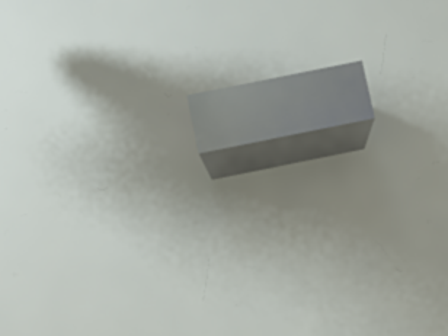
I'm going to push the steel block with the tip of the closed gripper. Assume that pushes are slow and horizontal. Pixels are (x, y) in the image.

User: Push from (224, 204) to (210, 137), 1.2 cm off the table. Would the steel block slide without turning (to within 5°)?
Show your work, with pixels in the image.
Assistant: In the image, it goes mostly up.
The center of mass is at (282, 124). Projected to the push's height, it's at (282, 129).
The push's line passes left of the center of mass.
Pushing up, left of the center of mass, turns it clockwise.
Answer: No
